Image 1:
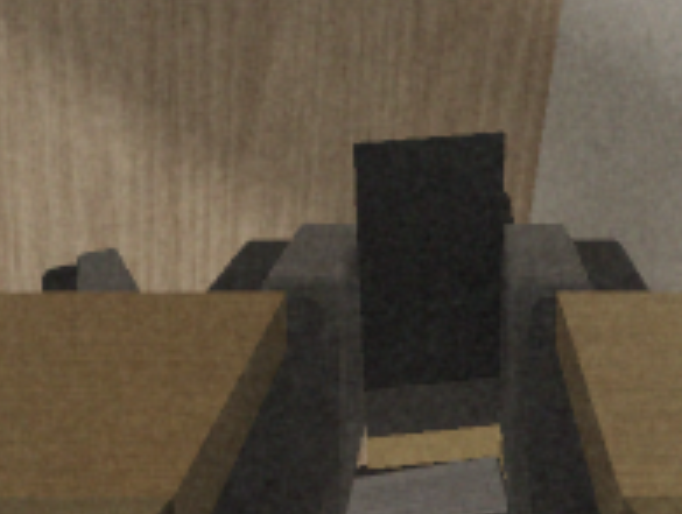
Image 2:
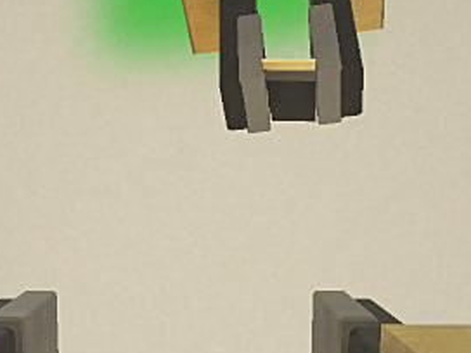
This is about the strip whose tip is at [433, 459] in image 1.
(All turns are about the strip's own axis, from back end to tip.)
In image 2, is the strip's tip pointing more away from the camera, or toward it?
toward

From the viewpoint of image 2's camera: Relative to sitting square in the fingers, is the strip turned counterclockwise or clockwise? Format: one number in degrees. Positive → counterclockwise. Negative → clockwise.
-8.7
